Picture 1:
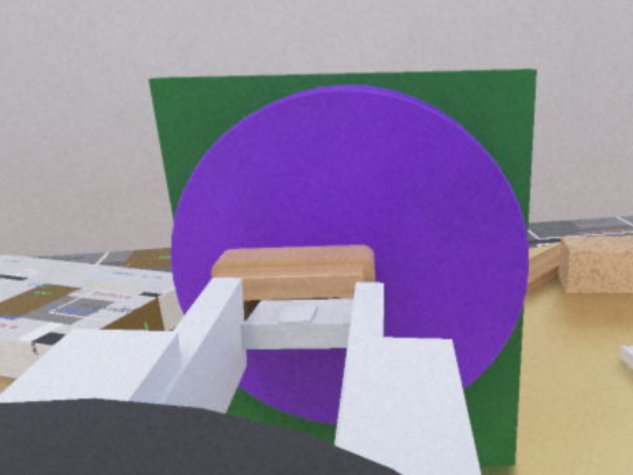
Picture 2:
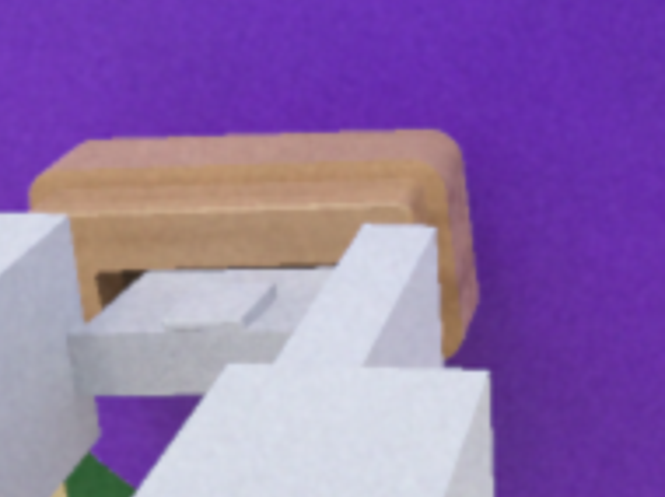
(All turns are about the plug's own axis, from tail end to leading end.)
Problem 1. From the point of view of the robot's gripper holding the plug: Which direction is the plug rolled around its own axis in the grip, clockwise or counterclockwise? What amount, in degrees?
Counterclockwise, 5°
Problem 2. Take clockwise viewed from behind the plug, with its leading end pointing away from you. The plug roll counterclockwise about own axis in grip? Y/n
Yes
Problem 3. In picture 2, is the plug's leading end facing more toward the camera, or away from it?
Away
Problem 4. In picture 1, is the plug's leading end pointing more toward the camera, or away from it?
Away
